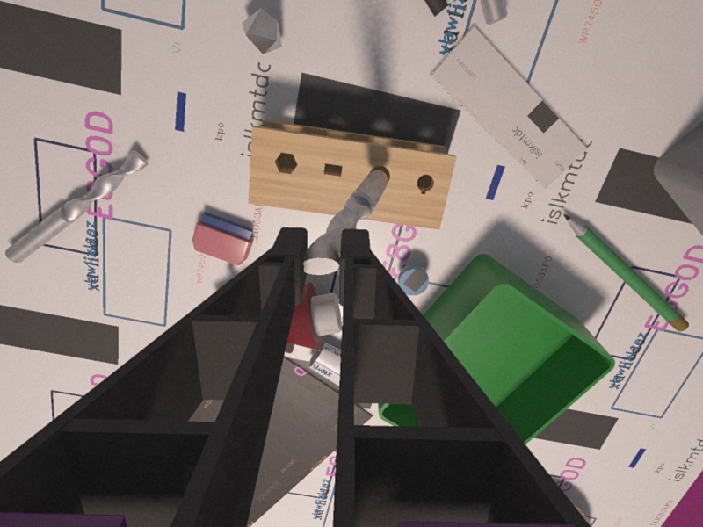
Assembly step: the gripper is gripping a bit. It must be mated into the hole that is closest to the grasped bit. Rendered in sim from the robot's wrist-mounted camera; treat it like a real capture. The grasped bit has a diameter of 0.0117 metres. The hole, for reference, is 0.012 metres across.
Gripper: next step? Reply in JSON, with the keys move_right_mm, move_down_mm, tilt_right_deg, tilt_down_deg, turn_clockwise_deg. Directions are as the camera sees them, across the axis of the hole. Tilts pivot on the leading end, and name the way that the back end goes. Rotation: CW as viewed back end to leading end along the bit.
{"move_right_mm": 1.8, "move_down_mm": 0.8, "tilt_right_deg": 11, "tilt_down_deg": 1, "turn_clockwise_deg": 0}

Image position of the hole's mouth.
[379, 176]

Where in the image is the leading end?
[377, 180]

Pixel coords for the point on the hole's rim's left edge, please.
[368, 176]

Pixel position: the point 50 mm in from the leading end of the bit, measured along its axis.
[361, 204]

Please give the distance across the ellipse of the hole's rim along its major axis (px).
22 px

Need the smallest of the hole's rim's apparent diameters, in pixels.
21 px

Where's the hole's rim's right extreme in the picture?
[390, 176]

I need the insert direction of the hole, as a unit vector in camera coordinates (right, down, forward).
[0.00, -0.40, 0.91]

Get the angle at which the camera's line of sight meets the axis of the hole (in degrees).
13°

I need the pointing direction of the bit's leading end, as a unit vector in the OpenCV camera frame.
[0.19, -0.38, 0.91]

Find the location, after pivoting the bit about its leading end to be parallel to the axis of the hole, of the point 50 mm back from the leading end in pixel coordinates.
[383, 207]

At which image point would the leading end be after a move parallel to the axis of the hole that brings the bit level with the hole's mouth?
[376, 175]

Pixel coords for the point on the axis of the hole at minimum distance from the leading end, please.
[380, 181]
